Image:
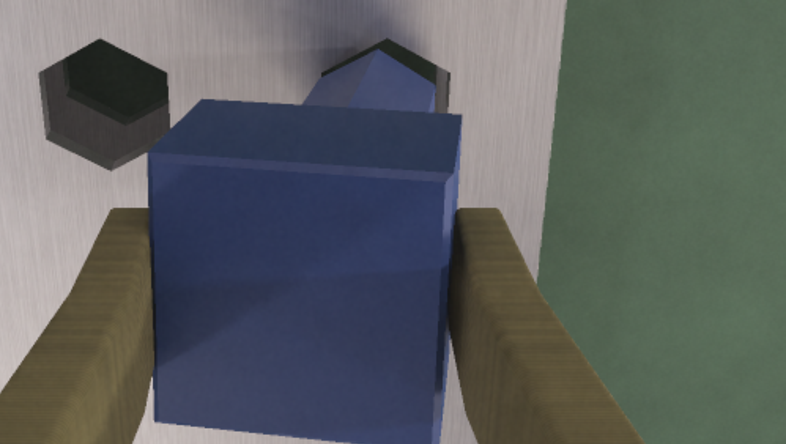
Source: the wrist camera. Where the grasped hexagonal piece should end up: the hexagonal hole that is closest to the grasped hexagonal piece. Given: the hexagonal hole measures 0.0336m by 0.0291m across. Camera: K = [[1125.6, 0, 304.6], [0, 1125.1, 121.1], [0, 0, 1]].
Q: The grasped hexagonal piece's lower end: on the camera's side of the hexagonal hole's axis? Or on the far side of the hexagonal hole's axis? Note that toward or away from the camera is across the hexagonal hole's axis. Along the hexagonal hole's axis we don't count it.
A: Camera's side

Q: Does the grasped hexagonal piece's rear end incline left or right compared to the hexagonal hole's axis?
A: Left

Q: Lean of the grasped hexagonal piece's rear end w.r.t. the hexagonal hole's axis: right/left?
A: Left

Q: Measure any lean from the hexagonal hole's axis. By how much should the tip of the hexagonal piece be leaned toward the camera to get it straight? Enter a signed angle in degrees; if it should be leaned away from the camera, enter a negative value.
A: 11°

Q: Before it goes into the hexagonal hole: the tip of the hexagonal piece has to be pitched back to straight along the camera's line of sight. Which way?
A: Toward the lens

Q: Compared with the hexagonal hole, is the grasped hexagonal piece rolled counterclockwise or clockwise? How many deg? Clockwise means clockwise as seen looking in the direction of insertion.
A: 0 degrees

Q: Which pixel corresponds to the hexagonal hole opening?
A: x=384, y=106

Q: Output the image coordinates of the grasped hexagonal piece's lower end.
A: x=375, y=114

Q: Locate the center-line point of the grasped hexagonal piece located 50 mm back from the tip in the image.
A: x=344, y=187

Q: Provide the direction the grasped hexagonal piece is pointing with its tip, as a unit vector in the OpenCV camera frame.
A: [0.17, -0.27, 0.95]

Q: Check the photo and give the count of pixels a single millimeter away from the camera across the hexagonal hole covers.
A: 4.0

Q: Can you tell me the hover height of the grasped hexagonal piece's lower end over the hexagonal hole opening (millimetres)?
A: 6 mm

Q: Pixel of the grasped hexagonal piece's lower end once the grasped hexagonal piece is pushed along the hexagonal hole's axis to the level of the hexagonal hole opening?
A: x=374, y=102

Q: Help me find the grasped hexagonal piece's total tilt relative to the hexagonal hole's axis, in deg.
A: 14 degrees
